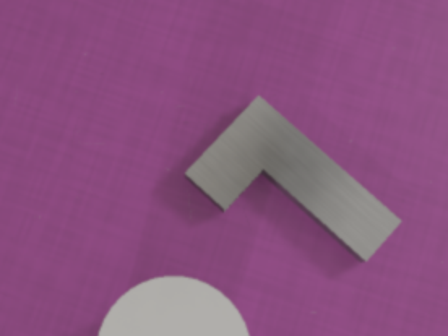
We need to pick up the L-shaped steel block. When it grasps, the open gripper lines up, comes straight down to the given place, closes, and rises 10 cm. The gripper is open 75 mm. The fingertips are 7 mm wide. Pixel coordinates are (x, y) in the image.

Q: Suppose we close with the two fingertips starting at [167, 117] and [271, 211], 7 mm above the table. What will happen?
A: It's held firmly, and lifts cleanly.
